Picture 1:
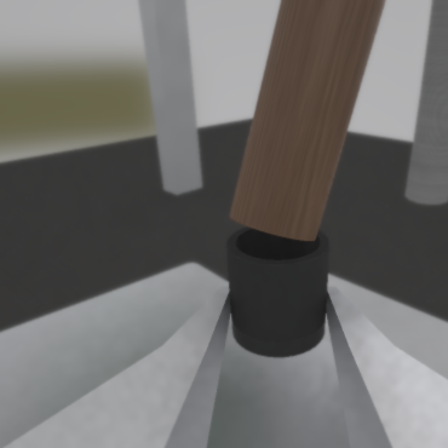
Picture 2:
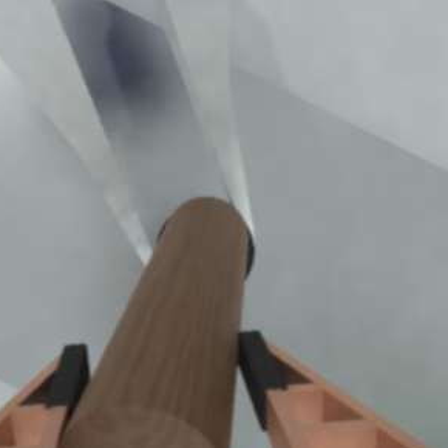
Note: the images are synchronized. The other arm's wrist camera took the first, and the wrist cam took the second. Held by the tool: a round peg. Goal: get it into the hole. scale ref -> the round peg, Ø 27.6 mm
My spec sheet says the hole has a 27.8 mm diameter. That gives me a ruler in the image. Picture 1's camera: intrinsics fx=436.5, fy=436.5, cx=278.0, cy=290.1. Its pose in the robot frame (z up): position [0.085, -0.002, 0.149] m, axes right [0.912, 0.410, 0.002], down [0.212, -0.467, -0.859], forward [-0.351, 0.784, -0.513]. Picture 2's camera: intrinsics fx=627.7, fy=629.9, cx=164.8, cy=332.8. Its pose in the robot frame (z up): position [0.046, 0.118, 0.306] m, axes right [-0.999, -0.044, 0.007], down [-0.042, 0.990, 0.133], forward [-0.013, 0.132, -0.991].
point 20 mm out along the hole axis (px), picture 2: [210, 252]
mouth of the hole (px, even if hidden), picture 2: [205, 252]
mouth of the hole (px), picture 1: [278, 241]
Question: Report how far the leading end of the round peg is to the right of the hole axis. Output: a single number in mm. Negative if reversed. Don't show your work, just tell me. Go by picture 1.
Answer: -1.6
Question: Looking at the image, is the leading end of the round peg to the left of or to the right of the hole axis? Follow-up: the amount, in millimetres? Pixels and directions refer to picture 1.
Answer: 1.6 mm left
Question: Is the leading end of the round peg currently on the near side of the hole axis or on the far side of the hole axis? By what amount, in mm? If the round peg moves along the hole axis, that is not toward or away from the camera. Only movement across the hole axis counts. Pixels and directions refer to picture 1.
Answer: 4.4 mm to the near side
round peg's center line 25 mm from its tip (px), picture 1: [294, 145]
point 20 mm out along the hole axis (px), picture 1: [277, 180]
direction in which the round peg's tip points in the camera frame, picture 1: [-0.26, 0.93, 0.27]
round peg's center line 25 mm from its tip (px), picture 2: [199, 264]
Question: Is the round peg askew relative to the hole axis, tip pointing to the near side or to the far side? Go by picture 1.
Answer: near side
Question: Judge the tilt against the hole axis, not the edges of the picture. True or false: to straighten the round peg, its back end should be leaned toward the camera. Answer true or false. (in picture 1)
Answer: true
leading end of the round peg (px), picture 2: [206, 237]
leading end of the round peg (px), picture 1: [272, 227]
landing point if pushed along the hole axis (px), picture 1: [273, 246]
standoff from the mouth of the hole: 6.7 mm
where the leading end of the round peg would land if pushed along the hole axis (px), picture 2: [204, 238]
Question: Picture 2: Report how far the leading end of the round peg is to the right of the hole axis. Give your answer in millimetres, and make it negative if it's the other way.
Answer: -0.2
